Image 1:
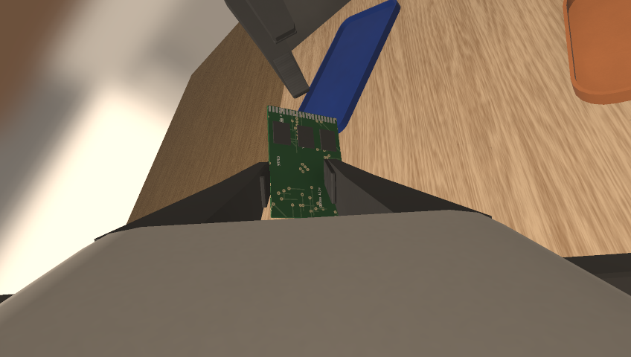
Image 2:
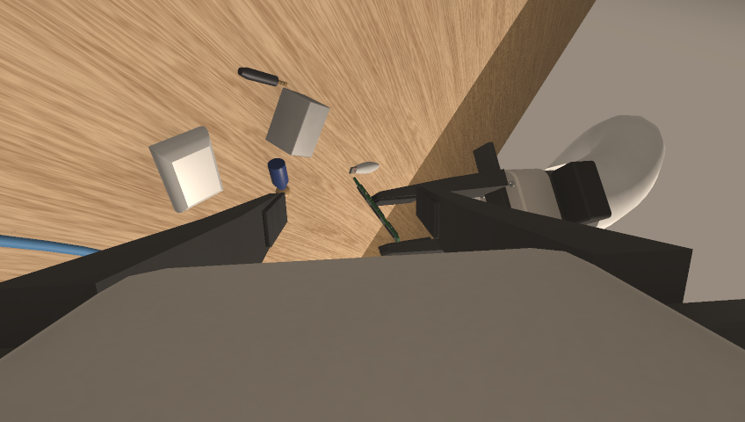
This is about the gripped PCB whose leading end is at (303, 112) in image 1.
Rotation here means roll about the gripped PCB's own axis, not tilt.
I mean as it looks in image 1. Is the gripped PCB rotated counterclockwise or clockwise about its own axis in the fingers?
Clockwise
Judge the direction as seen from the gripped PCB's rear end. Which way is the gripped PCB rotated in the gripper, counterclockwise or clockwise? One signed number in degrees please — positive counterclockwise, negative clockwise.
-24
